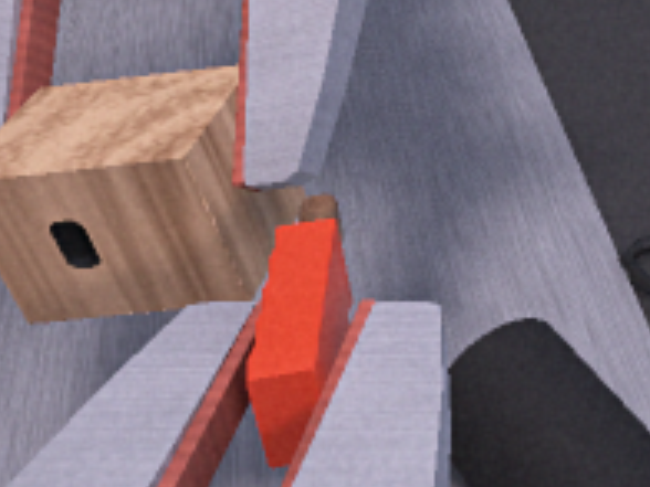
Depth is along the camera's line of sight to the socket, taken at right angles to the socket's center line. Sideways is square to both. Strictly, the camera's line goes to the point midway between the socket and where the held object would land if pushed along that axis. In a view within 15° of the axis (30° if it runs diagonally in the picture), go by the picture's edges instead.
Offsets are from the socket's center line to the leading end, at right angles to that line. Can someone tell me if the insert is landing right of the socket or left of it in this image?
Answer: It's landing right of it.
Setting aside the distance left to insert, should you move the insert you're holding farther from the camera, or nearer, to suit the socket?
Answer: Farther
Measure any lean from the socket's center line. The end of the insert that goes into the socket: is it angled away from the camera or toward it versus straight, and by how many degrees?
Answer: Away from the camera, 10°
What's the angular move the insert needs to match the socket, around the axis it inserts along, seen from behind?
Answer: 7 degrees counterclockwise
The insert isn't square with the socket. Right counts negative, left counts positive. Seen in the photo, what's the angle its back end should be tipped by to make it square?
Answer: 10°
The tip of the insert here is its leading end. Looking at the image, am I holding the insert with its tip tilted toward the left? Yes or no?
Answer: Yes
